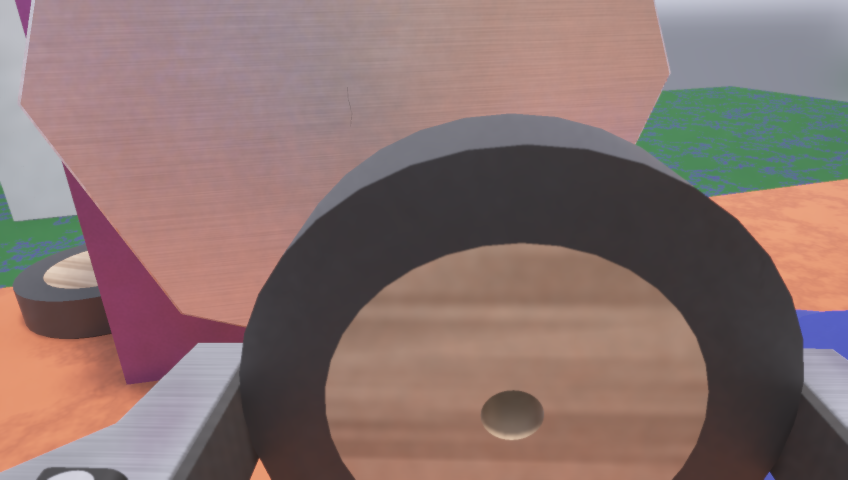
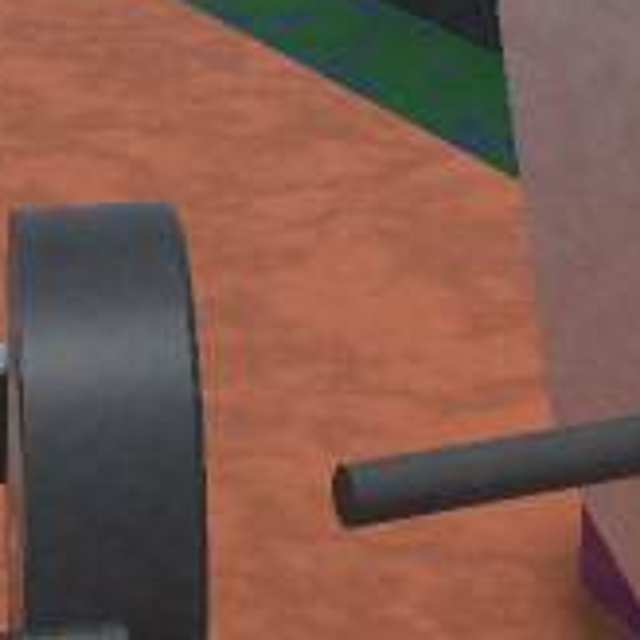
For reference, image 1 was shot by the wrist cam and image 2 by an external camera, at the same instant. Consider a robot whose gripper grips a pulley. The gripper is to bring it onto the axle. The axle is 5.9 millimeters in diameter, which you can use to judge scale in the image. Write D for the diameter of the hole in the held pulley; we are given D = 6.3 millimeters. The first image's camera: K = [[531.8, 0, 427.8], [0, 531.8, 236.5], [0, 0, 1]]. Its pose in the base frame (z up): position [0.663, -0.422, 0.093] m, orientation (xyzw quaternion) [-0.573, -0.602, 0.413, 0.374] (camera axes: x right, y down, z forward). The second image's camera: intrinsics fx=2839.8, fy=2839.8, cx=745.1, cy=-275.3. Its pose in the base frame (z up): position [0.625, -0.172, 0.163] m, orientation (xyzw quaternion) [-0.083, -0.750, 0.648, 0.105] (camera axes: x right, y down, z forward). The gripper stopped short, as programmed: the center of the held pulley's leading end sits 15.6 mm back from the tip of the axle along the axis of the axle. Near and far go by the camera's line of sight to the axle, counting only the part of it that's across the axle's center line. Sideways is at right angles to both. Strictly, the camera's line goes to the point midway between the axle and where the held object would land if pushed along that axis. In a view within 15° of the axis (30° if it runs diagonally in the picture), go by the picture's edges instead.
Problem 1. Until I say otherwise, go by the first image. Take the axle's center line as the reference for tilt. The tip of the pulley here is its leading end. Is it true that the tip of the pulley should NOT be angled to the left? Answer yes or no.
no
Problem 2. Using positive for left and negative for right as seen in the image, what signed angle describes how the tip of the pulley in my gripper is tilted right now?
-13°
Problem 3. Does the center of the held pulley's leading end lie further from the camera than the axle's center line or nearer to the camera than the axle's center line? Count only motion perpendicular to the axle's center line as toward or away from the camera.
nearer
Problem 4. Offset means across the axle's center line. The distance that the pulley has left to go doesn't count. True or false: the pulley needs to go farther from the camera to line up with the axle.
True
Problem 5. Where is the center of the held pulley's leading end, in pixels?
(500, 334)
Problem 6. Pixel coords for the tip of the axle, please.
(471, 287)
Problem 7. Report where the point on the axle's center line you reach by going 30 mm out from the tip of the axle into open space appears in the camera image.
(551, 422)
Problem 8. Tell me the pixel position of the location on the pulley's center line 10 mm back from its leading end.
(508, 387)
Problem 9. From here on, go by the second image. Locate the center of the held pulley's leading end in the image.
(179, 507)
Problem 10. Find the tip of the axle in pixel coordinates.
(344, 496)
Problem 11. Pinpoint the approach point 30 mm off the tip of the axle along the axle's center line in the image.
(21, 553)
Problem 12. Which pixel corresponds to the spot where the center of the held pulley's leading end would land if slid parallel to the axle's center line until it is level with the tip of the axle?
(342, 479)
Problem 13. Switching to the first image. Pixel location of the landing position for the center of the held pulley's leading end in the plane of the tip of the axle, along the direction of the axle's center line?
(467, 279)
